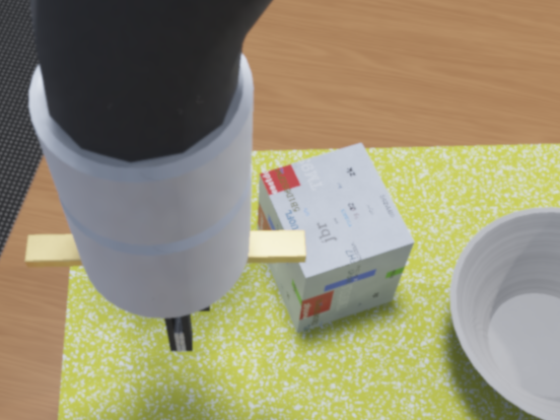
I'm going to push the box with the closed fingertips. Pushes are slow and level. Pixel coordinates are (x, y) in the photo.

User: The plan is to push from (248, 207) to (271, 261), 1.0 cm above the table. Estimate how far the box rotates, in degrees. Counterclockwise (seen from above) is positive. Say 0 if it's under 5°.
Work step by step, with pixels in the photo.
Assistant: In the photo, it goes mostly down.
The center of mass is at (328, 240). Projected to the push's height, it's at (324, 261).
The push's line passes left of the center of mass.
Pushing down, left of the center of mass, turns it counterclockwise.
Answer: 29
